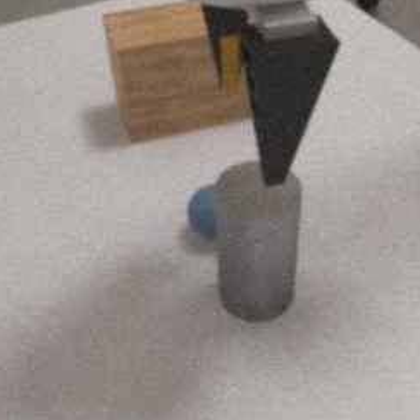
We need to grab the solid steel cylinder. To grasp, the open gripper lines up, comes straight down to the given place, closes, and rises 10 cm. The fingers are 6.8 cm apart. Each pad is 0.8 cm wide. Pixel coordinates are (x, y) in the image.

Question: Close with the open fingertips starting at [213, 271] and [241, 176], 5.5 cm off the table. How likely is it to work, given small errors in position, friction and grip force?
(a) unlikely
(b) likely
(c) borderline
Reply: c
